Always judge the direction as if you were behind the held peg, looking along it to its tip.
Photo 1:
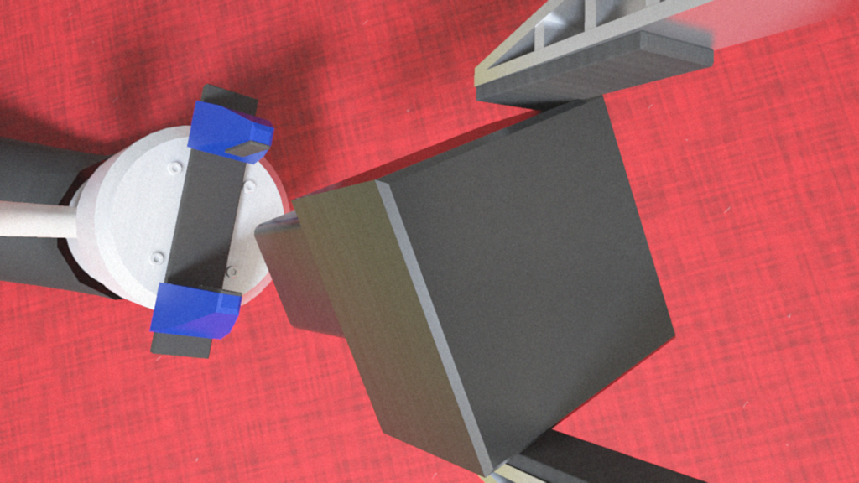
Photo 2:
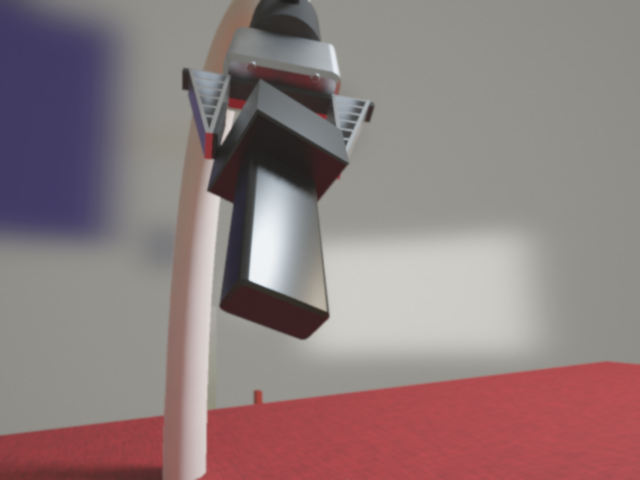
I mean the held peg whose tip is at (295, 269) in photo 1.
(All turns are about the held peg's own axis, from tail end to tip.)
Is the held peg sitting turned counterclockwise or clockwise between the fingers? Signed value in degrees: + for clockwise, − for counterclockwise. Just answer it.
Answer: -23
